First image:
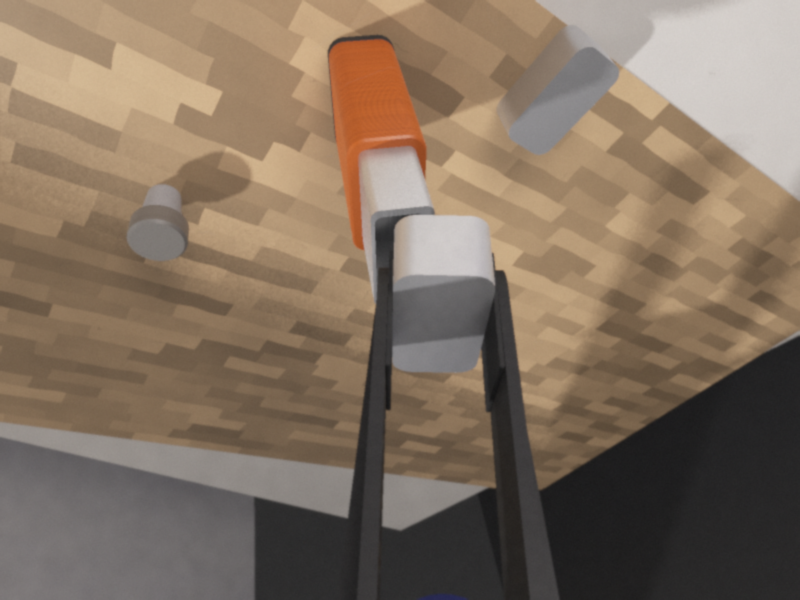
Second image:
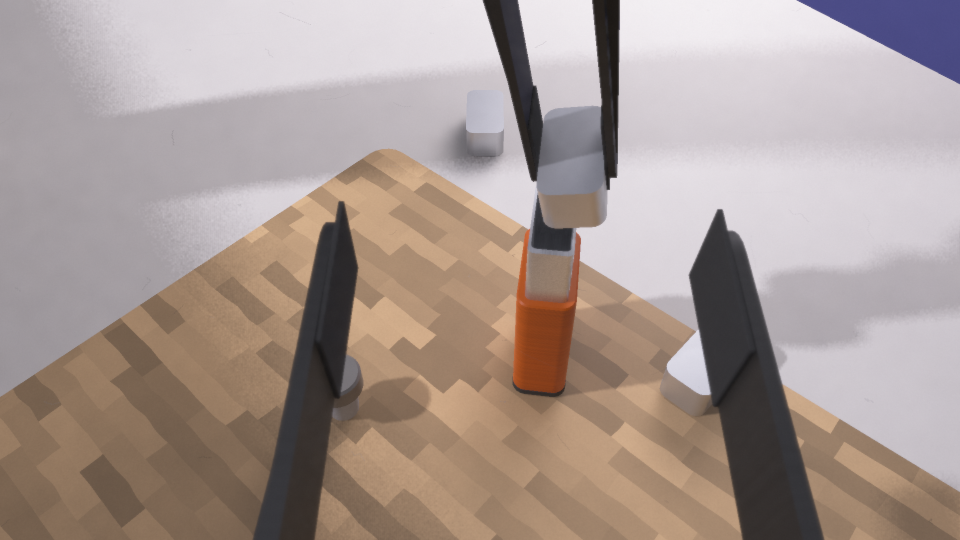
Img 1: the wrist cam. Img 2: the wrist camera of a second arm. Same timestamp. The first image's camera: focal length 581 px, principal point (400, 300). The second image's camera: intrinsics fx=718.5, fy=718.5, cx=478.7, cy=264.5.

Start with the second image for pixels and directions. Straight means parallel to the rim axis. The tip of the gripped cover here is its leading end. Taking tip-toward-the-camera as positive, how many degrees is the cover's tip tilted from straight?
-6 degrees

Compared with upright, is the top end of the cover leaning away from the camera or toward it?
toward

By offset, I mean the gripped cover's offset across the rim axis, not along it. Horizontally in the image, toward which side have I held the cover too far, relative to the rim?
The right.

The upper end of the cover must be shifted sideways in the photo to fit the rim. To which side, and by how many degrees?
Right, 10°

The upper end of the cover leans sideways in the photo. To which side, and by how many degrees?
Left, 10°

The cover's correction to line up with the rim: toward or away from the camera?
Toward

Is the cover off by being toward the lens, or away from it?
Away from the lens, 6 mm.

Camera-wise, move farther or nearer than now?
Nearer
